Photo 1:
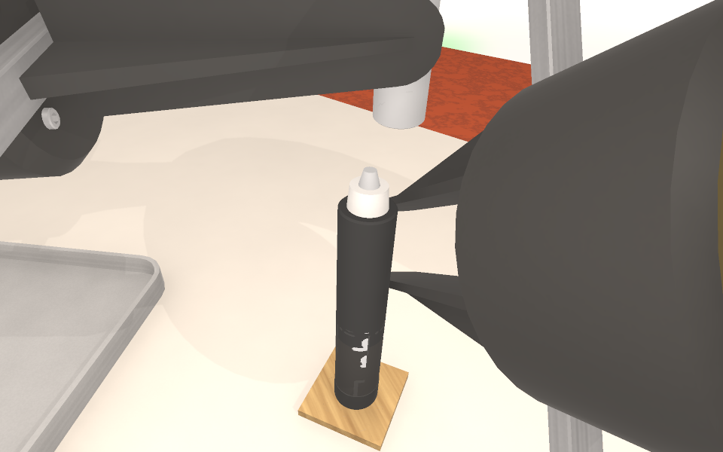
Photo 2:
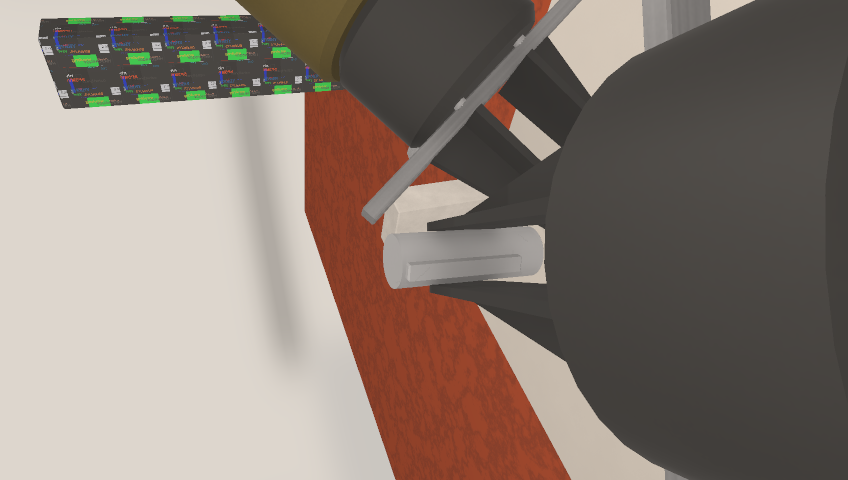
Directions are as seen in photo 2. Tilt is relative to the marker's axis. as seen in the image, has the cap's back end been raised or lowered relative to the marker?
it's been raised.
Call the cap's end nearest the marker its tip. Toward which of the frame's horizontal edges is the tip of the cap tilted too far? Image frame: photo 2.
Toward the bottom edge
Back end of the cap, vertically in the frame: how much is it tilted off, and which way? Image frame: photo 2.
6°, up
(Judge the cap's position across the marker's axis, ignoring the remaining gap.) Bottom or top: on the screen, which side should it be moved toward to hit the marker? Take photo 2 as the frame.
top
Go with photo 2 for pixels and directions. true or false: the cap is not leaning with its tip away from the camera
false
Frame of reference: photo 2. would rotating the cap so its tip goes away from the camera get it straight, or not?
no
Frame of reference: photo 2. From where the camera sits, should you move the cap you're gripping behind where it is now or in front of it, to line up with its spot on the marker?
In front
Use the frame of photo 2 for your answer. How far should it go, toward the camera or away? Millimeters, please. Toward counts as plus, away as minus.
+13.8 mm
